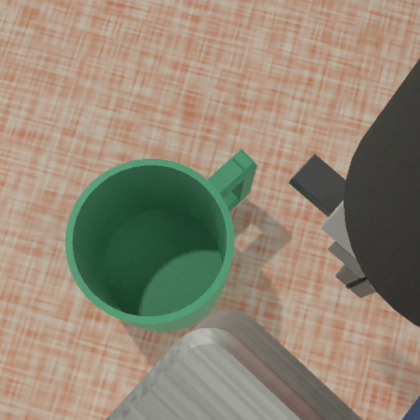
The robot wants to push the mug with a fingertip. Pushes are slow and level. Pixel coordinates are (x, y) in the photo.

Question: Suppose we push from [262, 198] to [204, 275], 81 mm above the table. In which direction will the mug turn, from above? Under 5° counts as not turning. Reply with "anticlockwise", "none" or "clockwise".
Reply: clockwise
